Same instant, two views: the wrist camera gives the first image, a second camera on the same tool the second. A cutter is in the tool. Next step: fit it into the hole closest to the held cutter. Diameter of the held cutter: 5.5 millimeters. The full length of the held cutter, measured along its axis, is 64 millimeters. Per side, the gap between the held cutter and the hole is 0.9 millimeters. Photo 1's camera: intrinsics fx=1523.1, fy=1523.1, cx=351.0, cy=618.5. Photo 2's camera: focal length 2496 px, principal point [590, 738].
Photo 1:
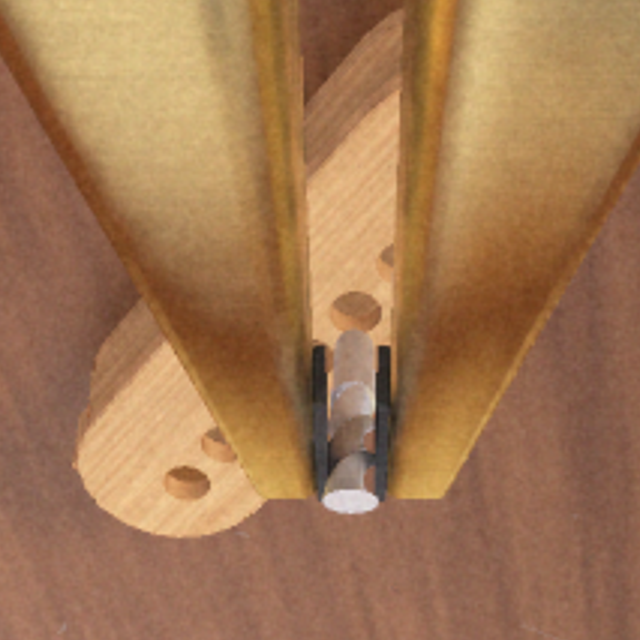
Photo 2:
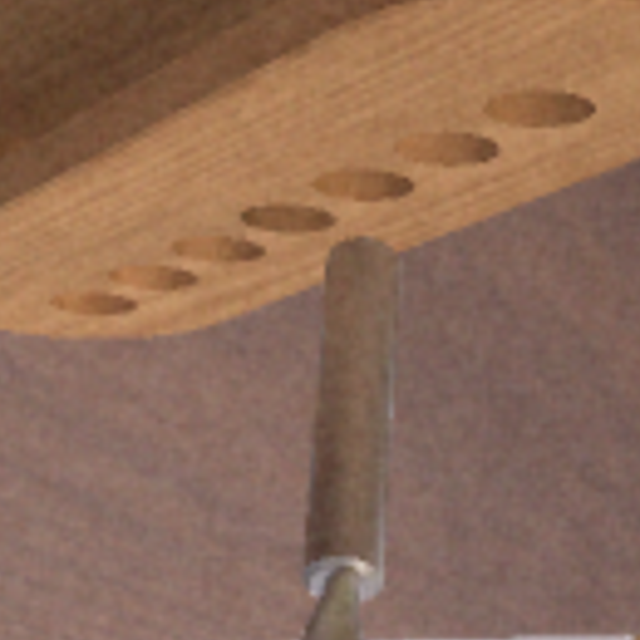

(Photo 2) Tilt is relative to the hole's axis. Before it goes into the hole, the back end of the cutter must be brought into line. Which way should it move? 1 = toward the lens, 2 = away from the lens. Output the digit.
2

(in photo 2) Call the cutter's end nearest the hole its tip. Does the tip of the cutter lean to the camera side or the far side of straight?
It leans to the far side, by 25°.

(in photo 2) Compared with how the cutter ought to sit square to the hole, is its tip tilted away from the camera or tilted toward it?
Away from the camera

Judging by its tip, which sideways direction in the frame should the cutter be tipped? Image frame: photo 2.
Left

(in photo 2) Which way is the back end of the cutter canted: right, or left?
It's canted left.

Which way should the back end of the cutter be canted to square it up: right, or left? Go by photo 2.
It should be canted right.

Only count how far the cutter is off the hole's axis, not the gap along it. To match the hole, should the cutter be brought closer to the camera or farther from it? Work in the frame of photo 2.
Closer
